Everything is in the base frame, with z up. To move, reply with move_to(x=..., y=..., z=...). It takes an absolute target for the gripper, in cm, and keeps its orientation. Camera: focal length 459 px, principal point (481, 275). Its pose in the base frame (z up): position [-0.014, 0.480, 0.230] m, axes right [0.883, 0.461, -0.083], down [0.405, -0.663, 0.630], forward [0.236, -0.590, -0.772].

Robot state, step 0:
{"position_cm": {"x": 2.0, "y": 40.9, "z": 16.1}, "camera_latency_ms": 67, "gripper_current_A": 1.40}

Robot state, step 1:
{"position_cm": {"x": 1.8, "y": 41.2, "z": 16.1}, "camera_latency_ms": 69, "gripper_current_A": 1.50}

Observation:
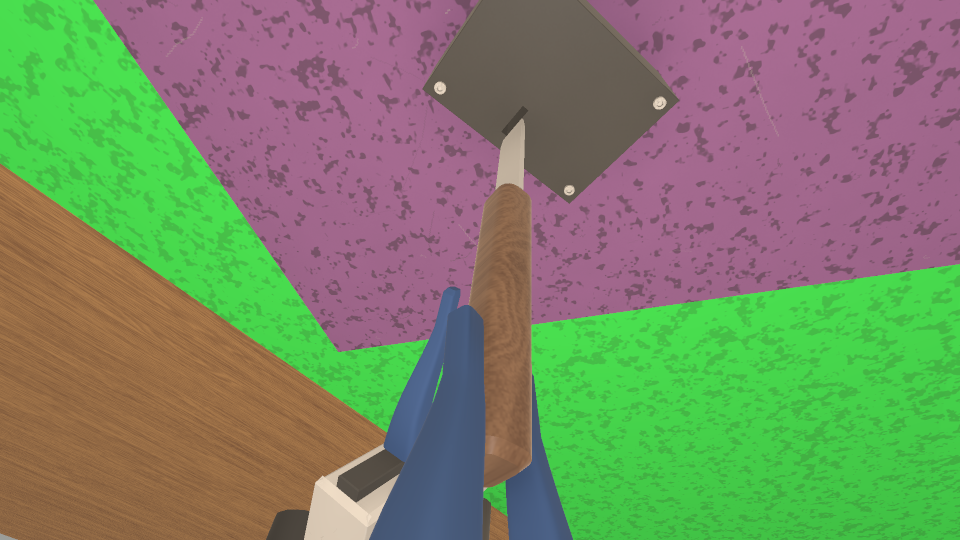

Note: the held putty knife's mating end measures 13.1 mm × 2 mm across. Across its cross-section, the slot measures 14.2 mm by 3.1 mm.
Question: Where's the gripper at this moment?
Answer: {"x": 1.8, "y": 41.2, "z": 16.1}
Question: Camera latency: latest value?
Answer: 69 ms
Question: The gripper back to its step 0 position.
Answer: move_to(x=2.0, y=40.9, z=16.1)
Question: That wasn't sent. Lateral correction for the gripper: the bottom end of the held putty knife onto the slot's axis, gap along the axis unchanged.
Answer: move_to(x=1.7, y=41.4, z=16.1)
